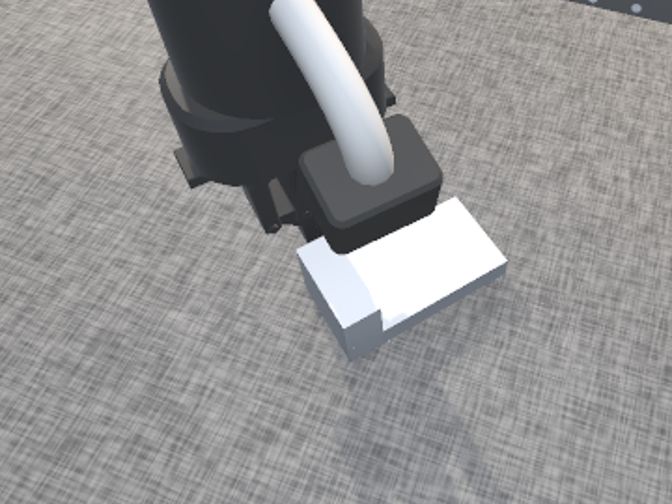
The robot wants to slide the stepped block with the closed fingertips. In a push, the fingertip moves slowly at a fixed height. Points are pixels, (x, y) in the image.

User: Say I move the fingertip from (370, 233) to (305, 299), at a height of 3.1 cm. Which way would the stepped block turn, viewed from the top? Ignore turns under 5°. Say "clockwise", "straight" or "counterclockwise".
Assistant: counterclockwise
